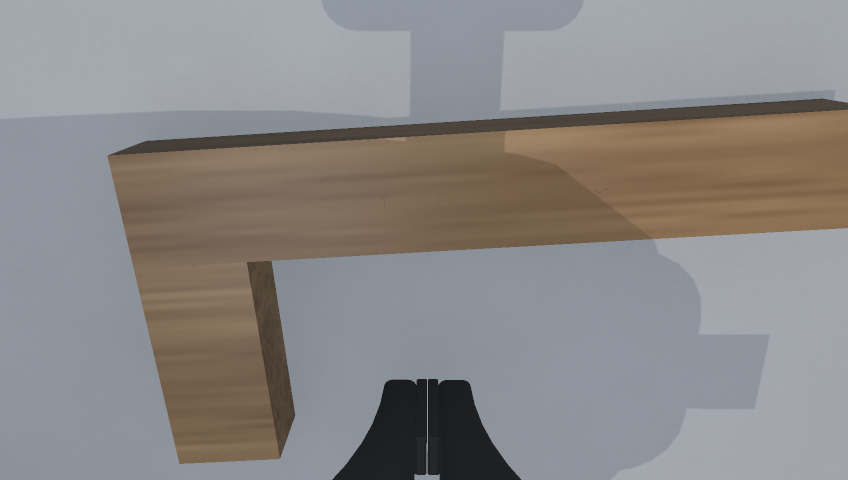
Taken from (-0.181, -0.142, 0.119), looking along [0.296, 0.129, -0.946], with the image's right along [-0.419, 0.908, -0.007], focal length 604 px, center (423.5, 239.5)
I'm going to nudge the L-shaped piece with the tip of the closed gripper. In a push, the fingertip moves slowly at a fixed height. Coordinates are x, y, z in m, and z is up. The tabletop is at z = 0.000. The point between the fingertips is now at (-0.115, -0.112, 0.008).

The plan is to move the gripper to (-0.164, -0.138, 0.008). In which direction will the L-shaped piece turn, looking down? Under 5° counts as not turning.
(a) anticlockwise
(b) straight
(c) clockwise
b

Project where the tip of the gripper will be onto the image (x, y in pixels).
(407, 134)

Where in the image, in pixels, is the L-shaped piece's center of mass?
(414, 227)

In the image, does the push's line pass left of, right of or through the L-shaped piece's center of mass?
Through it
